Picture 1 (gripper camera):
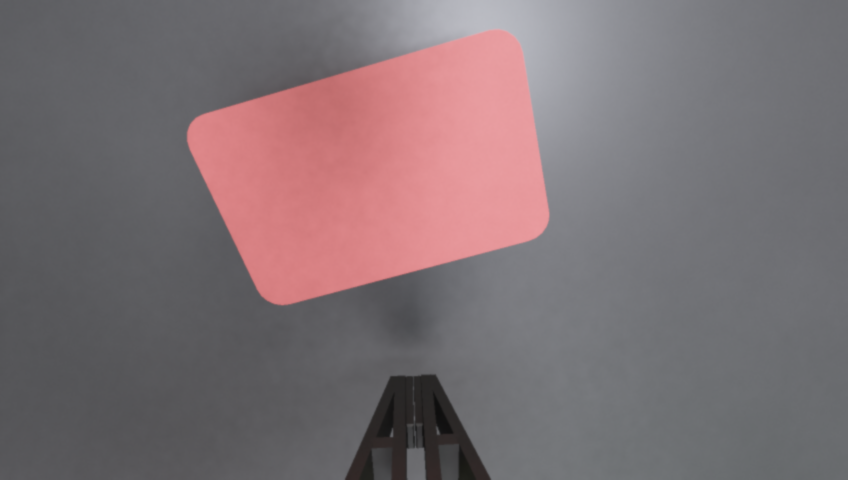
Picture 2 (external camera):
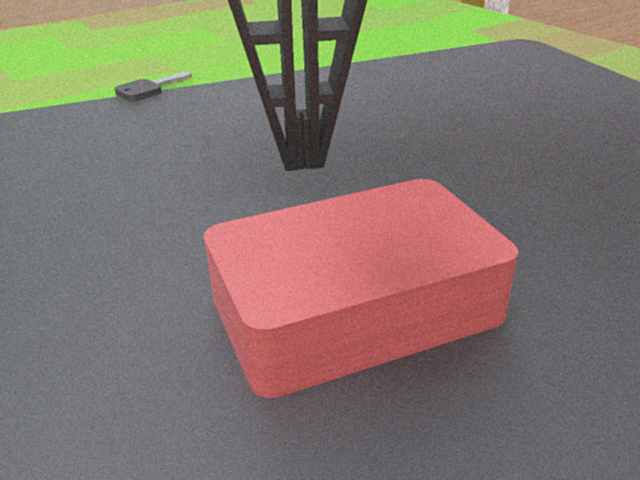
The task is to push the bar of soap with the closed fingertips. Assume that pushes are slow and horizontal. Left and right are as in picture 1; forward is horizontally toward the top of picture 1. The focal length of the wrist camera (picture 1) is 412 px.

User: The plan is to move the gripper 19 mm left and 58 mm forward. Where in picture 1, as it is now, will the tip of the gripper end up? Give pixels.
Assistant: (344, 223)

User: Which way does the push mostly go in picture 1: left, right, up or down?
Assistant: up

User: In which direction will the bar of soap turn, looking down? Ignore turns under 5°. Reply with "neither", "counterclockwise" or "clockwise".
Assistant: clockwise

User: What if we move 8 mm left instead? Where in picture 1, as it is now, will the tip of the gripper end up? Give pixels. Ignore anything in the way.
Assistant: (389, 387)

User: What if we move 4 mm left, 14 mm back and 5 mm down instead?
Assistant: (403, 407)
